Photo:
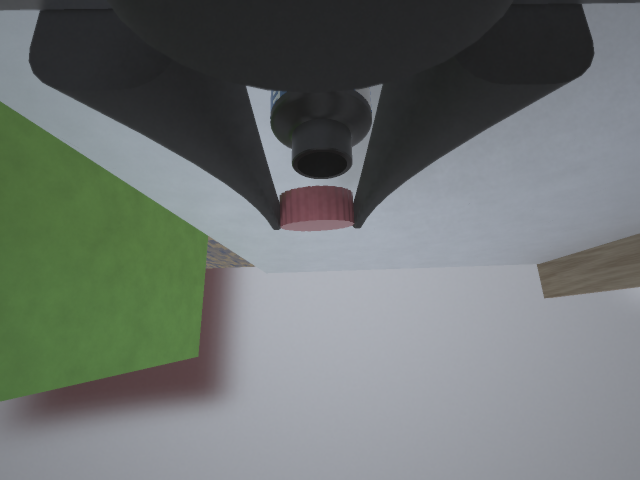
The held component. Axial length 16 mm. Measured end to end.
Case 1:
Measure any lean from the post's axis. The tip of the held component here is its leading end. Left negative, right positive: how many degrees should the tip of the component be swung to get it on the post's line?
2°
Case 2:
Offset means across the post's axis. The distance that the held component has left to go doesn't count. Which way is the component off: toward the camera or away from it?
Away from the camera, 8 mm.
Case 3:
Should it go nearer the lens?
Yes
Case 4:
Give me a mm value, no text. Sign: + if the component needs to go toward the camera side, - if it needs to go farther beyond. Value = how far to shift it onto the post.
8
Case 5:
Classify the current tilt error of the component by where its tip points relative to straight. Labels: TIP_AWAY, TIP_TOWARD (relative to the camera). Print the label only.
TIP_TOWARD
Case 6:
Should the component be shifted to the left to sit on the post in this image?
No
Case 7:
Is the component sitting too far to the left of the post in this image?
Yes
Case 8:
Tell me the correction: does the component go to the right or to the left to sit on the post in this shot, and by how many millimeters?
To the right, 4 millimeters
